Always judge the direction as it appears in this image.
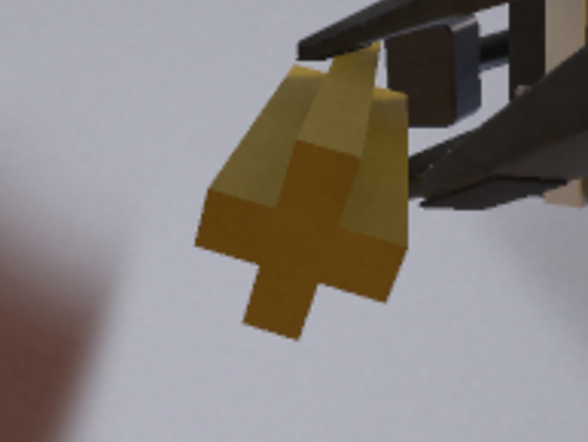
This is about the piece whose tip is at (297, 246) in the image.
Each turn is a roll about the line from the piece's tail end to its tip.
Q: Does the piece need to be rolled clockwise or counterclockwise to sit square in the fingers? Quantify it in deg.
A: counterclockwise, 24°
